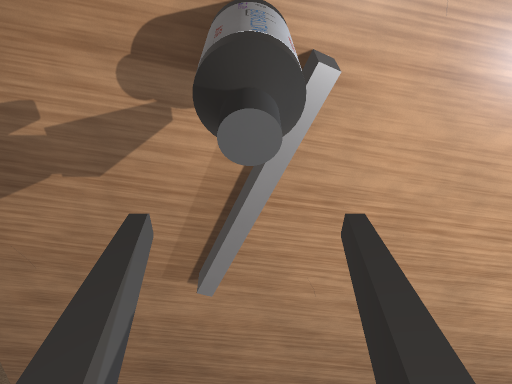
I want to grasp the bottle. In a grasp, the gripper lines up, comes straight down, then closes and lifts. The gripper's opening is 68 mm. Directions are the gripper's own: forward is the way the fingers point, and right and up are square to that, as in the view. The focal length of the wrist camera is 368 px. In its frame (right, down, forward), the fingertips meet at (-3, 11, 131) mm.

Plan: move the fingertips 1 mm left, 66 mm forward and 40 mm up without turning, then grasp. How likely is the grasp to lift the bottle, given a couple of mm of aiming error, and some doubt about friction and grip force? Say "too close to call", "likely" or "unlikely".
unlikely

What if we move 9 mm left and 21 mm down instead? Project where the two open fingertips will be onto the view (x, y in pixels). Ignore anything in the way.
(137, 263) and (312, 263)
